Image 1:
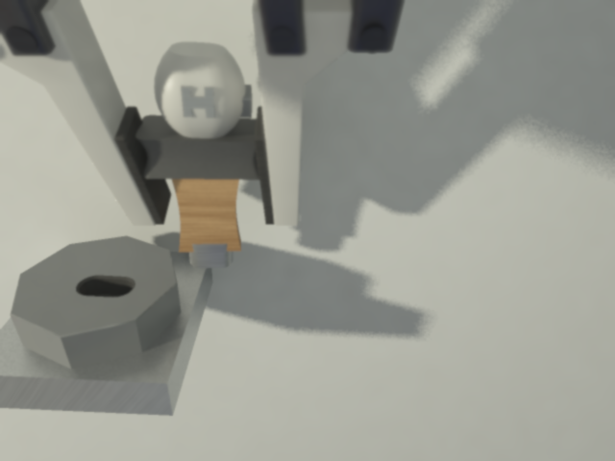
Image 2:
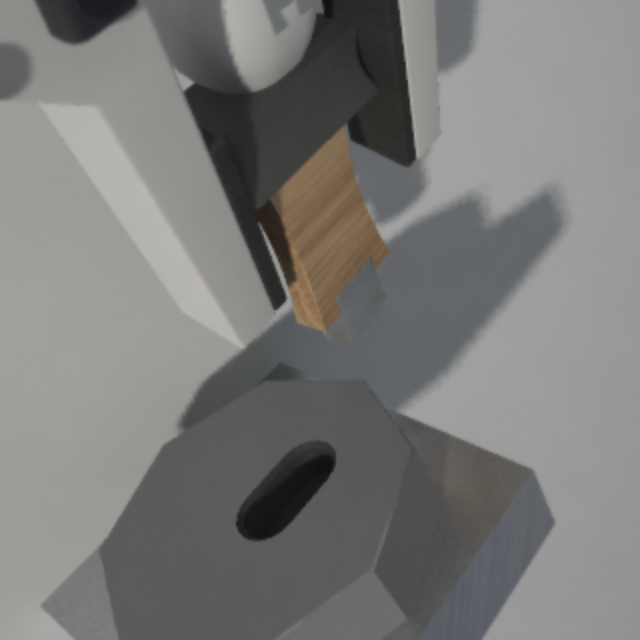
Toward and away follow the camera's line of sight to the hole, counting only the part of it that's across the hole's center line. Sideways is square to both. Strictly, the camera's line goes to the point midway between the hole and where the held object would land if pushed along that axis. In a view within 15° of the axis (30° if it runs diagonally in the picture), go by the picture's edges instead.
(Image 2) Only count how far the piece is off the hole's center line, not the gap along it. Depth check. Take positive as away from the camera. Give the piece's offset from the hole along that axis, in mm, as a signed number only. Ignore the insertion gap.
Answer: +21.6
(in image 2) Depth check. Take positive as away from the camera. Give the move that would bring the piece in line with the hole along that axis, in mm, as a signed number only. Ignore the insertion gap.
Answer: -21.6
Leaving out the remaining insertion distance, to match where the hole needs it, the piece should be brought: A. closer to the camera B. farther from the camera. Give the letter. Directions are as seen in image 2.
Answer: A
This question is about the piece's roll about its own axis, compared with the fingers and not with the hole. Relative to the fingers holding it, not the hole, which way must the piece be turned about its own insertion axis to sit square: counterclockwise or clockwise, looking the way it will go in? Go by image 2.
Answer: Clockwise
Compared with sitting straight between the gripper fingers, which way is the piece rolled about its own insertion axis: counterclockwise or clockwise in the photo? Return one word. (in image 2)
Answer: counterclockwise
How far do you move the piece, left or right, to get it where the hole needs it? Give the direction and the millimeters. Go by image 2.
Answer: 21.1 mm left
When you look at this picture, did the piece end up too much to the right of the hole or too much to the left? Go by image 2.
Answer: right
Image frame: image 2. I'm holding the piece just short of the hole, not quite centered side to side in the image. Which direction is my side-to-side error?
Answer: Rightward.
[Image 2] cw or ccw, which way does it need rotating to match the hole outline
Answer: cw
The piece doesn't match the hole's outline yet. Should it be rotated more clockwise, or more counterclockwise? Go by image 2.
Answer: It should be rotated more clockwise.
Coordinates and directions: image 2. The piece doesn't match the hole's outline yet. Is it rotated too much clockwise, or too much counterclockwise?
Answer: It's rotated too much counterclockwise.
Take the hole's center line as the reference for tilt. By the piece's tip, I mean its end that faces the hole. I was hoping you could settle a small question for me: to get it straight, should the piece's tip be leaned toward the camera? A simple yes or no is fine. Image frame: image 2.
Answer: Yes
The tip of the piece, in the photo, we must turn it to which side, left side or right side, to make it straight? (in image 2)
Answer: right
